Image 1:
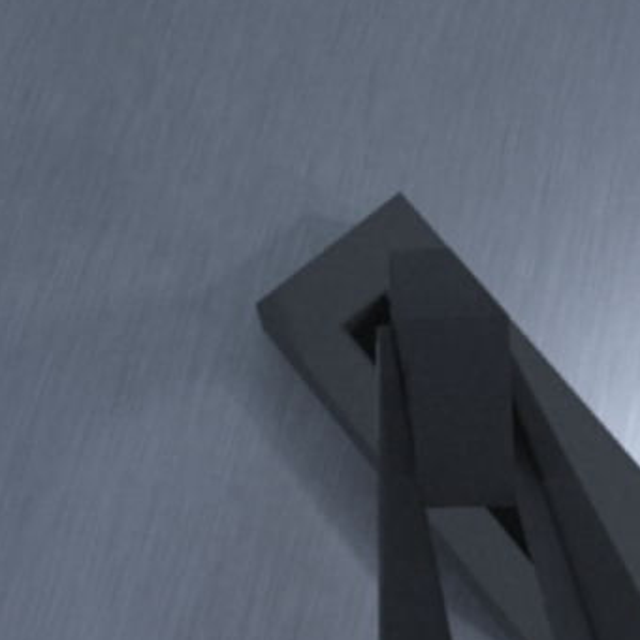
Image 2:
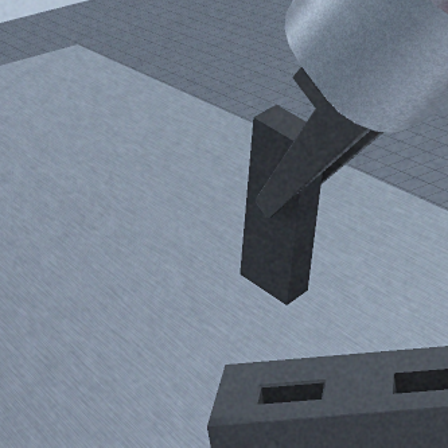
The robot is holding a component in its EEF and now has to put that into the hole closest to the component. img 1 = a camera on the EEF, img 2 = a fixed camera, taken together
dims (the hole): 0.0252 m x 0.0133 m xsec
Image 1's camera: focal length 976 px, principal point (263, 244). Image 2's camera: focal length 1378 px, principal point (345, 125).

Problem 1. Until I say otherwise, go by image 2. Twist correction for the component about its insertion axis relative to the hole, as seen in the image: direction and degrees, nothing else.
counterclockwise 36°
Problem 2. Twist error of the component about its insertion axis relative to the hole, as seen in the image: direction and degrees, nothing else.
clockwise 36°
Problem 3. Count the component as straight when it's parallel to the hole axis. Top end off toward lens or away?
toward
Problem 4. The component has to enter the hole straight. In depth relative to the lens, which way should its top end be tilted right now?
Away from the lens
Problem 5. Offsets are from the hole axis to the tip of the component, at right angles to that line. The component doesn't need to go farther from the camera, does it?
No, it doesn't.
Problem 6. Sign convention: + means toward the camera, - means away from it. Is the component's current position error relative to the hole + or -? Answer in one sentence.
The error is -.
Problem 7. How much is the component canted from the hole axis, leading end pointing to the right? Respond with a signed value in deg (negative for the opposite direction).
-11
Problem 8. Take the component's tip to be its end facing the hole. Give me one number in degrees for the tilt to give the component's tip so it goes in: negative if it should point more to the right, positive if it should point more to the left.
-11°
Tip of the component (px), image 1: (421, 309)
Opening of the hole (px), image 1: (396, 348)
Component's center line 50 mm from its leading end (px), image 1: (444, 368)
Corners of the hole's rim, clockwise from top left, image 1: (342, 324), (384, 291), (451, 371), (408, 406)
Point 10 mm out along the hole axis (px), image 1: (399, 341)
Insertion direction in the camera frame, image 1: [0.05, 0.25, 0.97]
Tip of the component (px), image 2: (273, 282)
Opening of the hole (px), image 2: (290, 391)
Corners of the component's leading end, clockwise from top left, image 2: (239, 274), (261, 260), (307, 290), (286, 305)
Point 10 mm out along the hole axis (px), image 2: (286, 369)
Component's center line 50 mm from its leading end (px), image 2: (284, 178)
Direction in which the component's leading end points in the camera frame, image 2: [-0.11, 0.81, 0.57]
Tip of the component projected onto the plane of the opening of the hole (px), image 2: (291, 390)
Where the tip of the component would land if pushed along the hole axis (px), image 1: (400, 345)
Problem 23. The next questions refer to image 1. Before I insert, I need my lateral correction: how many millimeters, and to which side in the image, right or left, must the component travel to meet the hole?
1.1 mm, left
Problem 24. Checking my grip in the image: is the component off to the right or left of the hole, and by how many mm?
Right, 1.1 mm
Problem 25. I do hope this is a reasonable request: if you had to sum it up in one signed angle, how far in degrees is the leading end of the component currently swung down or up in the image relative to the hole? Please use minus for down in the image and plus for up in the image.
+21°
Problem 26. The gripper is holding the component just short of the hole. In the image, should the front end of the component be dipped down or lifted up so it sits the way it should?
down
